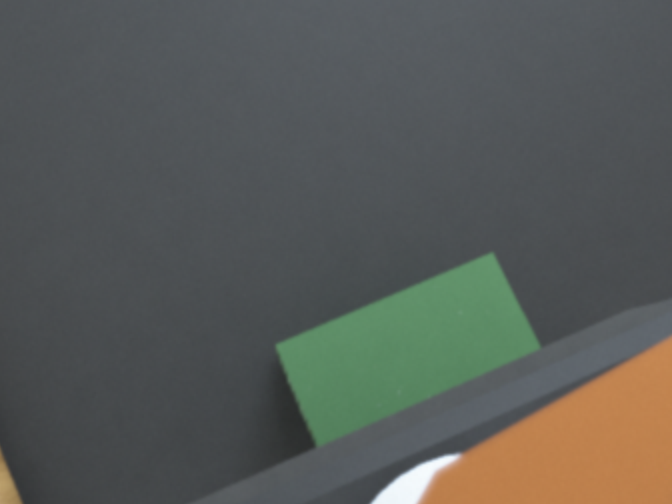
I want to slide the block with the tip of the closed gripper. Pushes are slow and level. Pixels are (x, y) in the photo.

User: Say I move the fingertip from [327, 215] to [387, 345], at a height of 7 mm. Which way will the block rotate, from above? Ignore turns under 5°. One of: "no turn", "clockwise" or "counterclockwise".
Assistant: no turn

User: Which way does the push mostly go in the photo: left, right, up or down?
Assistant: down
